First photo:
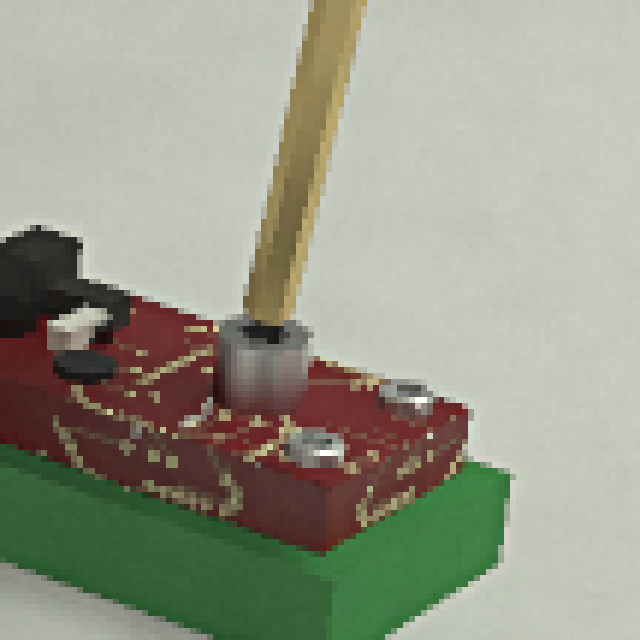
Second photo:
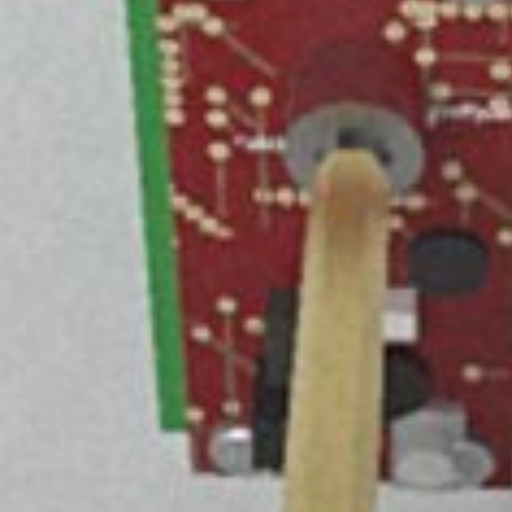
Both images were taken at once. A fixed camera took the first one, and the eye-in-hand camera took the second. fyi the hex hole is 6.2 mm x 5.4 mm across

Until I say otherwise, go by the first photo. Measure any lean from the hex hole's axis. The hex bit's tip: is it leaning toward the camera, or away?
away

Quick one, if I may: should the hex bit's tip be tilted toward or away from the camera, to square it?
Toward

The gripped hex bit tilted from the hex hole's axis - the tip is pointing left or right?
left

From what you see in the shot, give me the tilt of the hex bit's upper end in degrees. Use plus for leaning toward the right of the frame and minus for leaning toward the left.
6°

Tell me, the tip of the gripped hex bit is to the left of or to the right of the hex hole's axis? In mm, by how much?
0.1 mm left

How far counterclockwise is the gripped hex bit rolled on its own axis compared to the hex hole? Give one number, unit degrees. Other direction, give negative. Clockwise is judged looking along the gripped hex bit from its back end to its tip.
0
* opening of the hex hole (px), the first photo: (265, 332)
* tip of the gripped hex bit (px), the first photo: (266, 315)
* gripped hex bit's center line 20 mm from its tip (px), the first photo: (304, 153)
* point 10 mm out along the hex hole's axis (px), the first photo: (275, 248)
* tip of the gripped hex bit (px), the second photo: (351, 176)
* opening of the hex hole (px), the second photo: (353, 156)
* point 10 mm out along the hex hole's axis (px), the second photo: (346, 252)
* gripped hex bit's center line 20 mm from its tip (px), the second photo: (339, 357)
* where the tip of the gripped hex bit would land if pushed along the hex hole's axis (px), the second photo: (352, 157)
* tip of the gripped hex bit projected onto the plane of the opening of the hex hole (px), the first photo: (264, 332)
